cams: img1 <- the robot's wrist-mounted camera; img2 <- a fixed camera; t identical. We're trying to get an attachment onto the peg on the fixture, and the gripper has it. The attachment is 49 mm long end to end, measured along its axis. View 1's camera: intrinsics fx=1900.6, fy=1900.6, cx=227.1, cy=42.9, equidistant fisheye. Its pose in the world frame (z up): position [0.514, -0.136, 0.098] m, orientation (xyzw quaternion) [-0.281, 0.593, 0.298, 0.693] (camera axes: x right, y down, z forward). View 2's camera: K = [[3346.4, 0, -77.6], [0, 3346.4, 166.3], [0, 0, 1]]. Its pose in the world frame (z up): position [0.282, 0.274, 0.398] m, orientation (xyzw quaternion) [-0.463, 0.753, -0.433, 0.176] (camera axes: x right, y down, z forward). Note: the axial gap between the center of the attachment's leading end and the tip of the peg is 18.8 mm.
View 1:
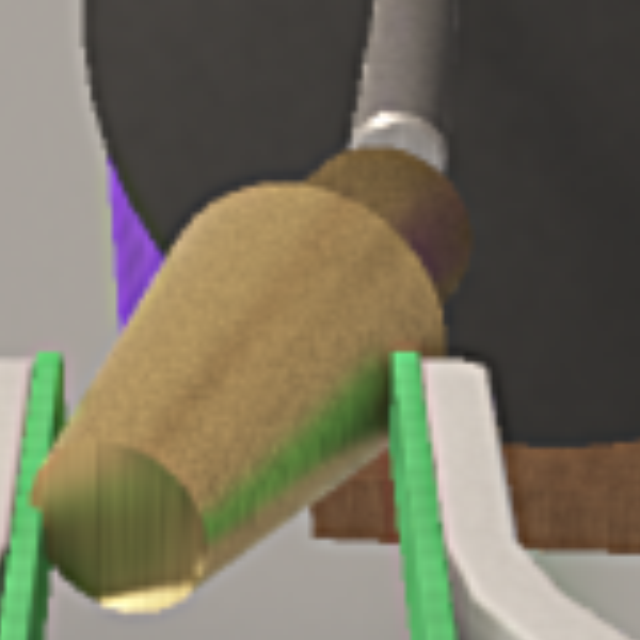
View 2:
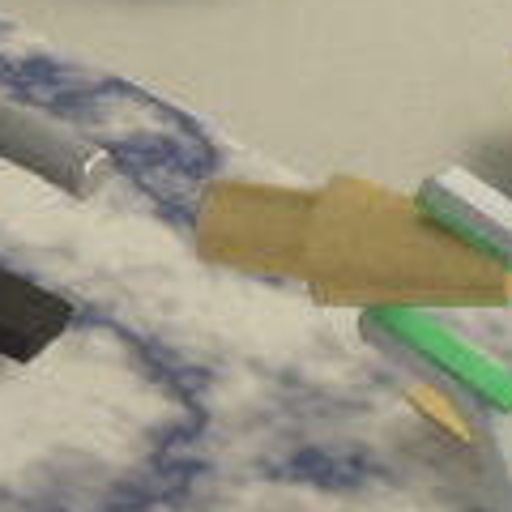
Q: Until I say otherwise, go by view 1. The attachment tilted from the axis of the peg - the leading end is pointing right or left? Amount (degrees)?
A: 14.7° right

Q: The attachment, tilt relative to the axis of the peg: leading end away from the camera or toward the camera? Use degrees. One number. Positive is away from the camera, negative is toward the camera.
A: 9.3

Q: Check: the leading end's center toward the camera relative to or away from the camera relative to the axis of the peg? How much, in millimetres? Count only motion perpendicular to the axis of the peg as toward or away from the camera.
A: 4.4 mm toward
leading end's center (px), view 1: (385,231)
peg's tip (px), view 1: (397,160)
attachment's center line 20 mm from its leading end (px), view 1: (296,330)
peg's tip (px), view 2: (96,177)
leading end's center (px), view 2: (210,219)
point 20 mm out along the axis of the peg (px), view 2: (201,233)
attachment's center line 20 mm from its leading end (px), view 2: (332,239)
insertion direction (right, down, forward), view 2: [-0.79, -0.43, 0.43]
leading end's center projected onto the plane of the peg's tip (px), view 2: (111,167)
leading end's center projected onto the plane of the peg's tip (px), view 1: (400,116)

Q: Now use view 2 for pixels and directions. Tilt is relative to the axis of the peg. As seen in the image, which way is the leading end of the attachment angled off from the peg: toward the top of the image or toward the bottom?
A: bottom

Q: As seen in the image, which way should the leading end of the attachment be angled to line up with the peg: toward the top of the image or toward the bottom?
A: top
